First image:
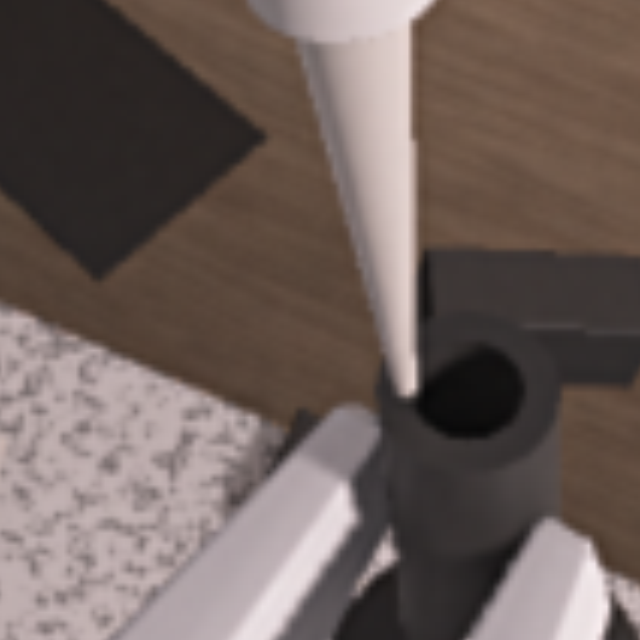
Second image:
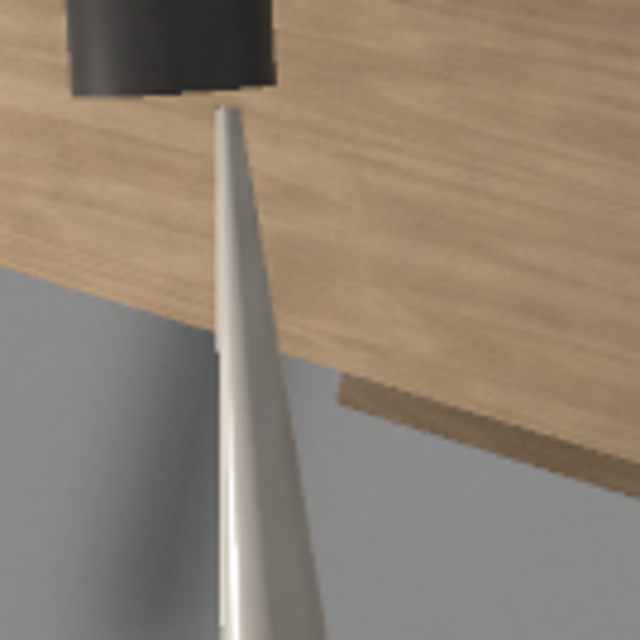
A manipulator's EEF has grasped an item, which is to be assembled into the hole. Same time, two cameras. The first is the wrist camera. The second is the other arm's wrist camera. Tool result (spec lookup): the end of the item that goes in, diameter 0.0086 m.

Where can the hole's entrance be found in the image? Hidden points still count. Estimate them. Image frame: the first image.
(467, 388)

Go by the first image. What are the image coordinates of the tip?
(405, 386)

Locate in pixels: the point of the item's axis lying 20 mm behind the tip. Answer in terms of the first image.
(381, 226)

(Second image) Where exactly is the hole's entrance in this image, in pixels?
(174, 90)

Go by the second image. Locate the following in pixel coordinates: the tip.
(228, 107)

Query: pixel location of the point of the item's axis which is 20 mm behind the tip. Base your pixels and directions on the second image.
(252, 390)

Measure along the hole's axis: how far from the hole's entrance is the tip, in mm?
1.4 mm

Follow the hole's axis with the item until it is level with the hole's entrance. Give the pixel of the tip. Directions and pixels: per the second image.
(226, 89)

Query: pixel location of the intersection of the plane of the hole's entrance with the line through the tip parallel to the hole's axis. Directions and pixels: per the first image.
(406, 396)

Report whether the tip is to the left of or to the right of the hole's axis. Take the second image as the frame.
Right

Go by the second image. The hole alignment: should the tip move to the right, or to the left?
Left

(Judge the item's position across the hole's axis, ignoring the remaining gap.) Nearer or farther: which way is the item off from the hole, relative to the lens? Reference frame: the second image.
Nearer

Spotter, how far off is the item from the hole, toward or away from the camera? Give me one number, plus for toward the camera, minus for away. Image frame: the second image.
+3.4 mm

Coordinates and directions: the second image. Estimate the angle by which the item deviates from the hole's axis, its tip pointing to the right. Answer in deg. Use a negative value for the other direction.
-1

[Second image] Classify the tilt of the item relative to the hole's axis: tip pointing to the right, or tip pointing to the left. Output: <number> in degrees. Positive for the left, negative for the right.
+1
